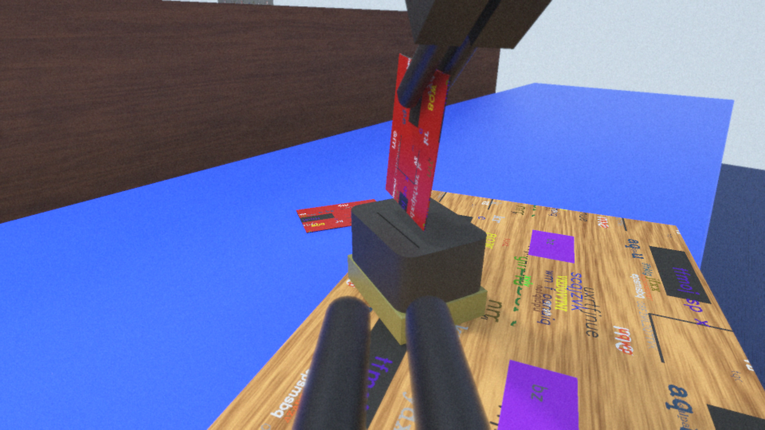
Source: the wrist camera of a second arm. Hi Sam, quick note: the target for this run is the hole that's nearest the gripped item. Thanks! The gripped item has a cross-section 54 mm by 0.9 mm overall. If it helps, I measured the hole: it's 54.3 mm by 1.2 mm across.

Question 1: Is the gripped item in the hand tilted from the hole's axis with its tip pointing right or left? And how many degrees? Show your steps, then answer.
Tip at x=403, y=208
50 mm back along its center line: x=413, y=130
If it were straight, that would be at x=405, y=128
The difference has a component of 7.8 px right
At about 1.78 px/mm, that's 7.8 / 1.78 = 4.4 mm
Its back end leans asin(4.4 / 50) = 5° that way, so its tip points left
Answer: Left, 5 deg

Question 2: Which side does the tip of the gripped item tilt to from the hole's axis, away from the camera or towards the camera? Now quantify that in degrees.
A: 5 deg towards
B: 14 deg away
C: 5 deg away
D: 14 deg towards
C

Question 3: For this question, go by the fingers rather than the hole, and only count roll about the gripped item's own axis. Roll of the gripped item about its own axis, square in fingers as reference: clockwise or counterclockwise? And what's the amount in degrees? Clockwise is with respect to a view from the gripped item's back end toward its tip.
Counterclockwise, 7 deg

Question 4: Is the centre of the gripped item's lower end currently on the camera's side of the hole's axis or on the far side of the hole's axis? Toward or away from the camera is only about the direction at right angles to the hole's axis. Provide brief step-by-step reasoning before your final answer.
Tip at x=403, y=208, hole at x=396, y=228
Gap along the axis ≈ 12.3 mm
Pushed straight in, it lands at x=403, y=226
Its miss has a component of 2.4 px away from the camera
Scale that way ≈ 0.71 px/mm
Offset = 2.4 / 0.71 = 3.4 mm
Answer: Far side
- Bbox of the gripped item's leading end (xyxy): [386, 190, 423, 230]
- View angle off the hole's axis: 63 deg
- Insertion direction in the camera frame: [-0.01, 0.91, 0.42]
